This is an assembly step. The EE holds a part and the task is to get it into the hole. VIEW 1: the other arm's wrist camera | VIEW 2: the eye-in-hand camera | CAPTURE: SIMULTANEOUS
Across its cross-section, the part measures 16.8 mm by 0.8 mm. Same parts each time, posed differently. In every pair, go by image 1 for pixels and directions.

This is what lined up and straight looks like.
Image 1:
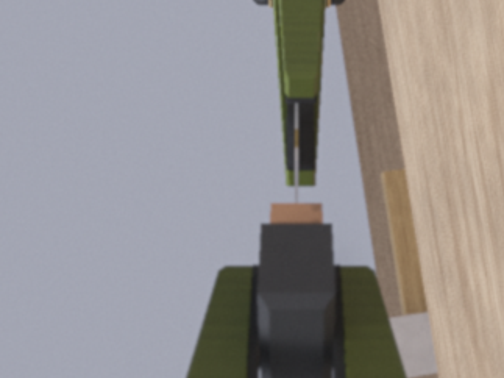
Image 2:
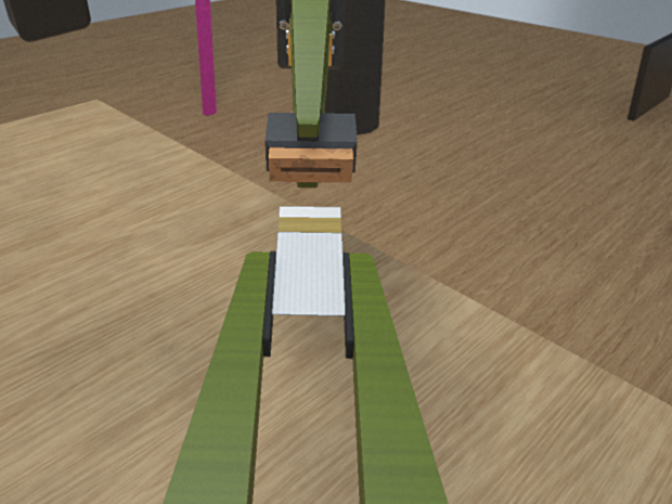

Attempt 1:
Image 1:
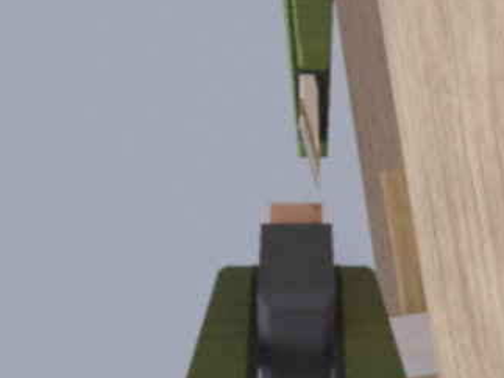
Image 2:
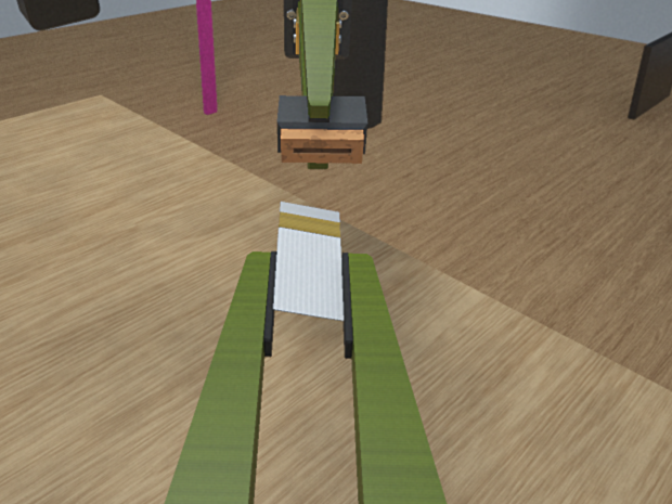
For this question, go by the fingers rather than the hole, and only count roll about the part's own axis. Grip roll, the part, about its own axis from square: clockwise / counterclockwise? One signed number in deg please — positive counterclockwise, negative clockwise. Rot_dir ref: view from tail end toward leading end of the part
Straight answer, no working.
-13
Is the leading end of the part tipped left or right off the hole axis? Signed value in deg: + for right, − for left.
0
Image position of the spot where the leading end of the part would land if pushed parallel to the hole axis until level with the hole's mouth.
(311, 240)

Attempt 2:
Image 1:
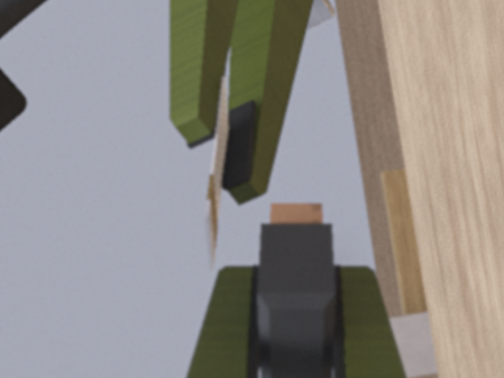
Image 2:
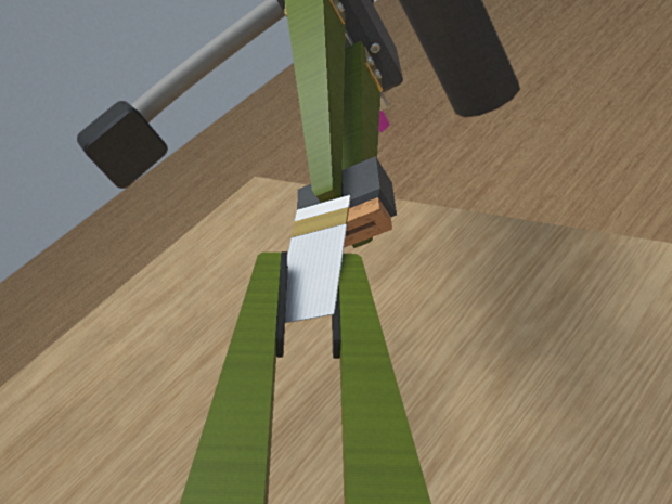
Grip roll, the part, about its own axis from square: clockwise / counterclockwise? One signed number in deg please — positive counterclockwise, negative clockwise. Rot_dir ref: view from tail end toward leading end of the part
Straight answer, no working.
31
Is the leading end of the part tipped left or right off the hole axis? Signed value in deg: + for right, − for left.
-1
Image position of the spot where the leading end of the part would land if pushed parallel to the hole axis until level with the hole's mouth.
(207, 257)
